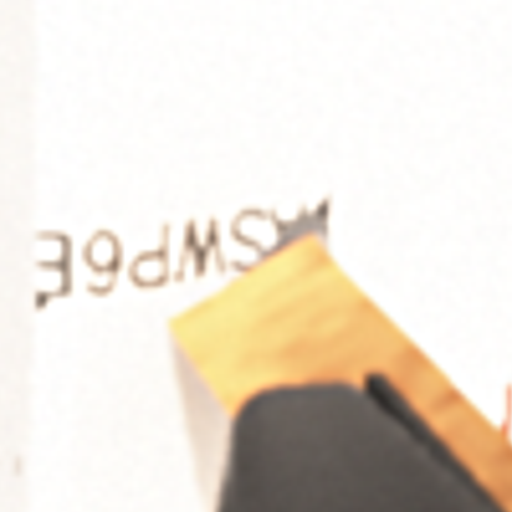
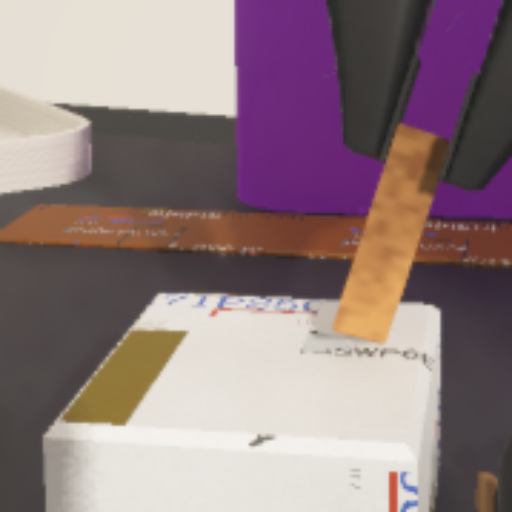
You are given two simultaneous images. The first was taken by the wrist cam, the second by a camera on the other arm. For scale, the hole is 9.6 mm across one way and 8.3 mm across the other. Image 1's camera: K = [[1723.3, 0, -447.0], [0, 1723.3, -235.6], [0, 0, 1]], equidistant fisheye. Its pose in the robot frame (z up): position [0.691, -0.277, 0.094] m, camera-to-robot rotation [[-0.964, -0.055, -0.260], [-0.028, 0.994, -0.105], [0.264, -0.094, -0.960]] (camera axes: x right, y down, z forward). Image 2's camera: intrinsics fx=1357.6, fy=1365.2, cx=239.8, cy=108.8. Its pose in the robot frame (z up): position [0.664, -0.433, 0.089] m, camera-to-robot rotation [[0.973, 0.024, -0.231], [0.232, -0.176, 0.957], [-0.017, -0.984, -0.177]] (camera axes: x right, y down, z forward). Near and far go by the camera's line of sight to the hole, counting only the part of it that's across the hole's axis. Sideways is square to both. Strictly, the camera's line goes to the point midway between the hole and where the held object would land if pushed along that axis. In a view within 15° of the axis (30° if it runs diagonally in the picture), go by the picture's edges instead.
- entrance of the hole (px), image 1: (288, 289)
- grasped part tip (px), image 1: (252, 312)
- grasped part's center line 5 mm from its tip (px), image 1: (288, 355)
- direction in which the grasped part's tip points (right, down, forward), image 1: [0.03, -0.12, 0.99]
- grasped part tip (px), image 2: (350, 333)
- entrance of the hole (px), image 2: (325, 342)
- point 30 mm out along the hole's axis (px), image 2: (323, 122)
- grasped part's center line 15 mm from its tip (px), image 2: (385, 226)
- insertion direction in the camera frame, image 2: [0.02, 0.98, 0.18]
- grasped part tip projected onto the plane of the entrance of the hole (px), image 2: (350, 342)
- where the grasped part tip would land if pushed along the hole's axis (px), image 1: (237, 307)

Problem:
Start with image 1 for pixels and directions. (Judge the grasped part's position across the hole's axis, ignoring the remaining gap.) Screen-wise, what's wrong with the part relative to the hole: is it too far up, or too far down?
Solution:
It's too far down on the screen.

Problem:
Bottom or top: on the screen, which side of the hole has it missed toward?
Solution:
bottom

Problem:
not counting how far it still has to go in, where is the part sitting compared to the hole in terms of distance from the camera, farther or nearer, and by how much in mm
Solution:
nearer, 3.0 mm

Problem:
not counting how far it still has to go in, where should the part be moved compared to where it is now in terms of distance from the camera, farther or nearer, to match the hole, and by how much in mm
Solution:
farther, 3.0 mm

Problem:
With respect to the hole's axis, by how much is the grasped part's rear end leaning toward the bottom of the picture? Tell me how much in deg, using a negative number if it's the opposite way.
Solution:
17

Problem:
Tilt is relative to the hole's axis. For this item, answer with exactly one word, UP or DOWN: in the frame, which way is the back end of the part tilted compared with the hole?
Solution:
DOWN

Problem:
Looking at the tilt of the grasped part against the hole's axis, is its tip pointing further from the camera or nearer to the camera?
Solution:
further
